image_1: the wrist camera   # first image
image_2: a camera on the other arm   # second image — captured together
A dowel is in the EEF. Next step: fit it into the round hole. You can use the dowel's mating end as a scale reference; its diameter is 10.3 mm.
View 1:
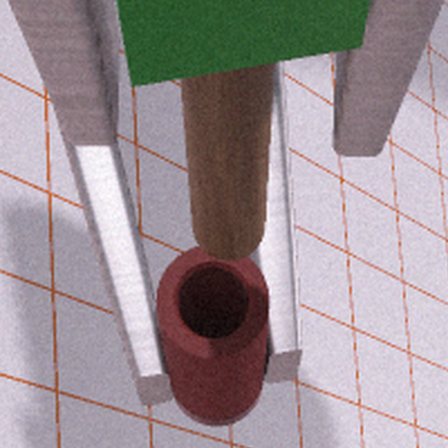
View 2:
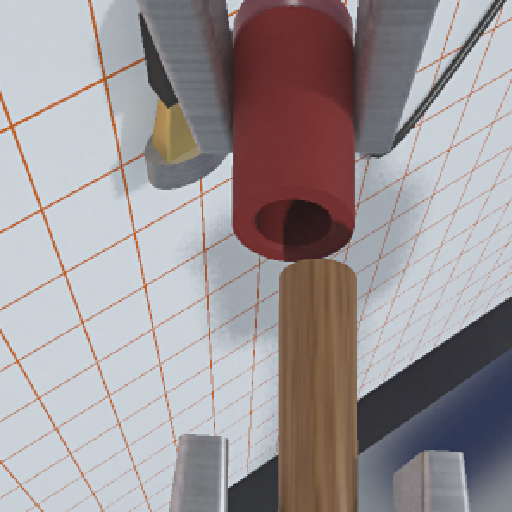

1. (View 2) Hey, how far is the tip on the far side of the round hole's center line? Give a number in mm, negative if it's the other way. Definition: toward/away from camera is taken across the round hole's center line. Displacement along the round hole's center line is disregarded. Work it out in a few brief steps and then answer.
View 2: tip at [317, 280], round hole at [293, 227]
View 1: tip at [228, 224], round hole at [213, 301]
Let g be the gap along the axis, d the offset away from view 2's camera, and s the offset to the right in view 2
s ≈ 3.3 mm
In view 2 it looks 6.0 mm out along the axis: 0.84 g + 0.54 d - 0.01 s = 6.0
In view 1 it looks 9.4 mm out along the axis: 0.46 g - 0.88 d + 0.1 s = 9.4
Solving: g = 10.3 mm, d = -4.9 mm
So: -4.9
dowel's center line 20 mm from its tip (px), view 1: [227, 120]
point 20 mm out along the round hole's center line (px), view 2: [293, 367]
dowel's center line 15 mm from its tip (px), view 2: [317, 392]
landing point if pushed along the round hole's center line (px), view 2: [317, 204]
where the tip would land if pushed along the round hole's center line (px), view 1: [229, 265]

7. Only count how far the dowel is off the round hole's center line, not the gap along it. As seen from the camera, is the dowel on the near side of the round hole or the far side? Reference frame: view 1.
far

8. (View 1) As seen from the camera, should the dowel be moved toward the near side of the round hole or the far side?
near
